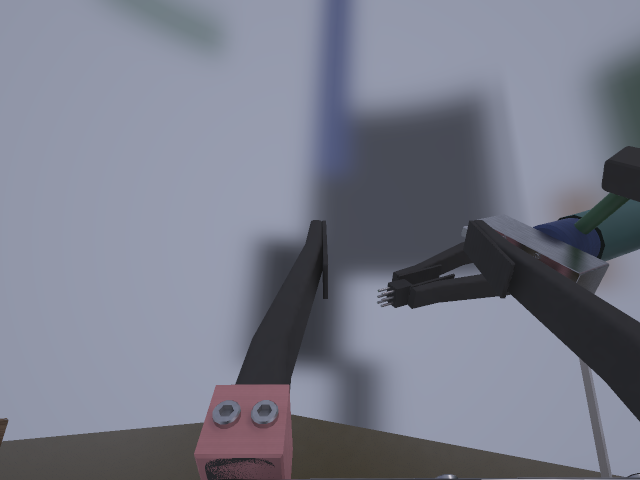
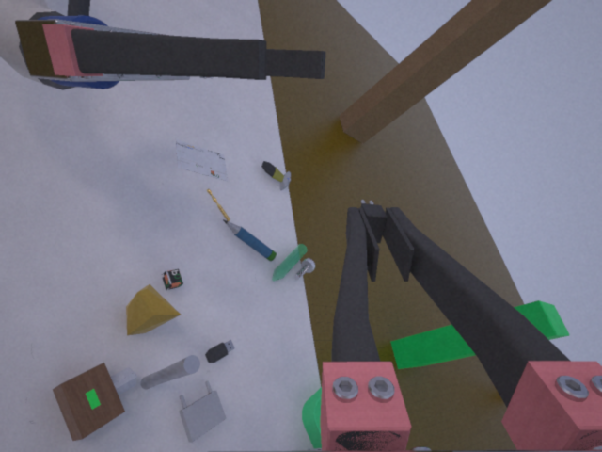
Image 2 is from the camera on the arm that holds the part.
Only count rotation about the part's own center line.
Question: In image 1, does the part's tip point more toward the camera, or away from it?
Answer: toward

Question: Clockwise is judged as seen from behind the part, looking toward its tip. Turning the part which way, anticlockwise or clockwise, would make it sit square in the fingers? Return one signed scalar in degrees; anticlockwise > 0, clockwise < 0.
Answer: 7
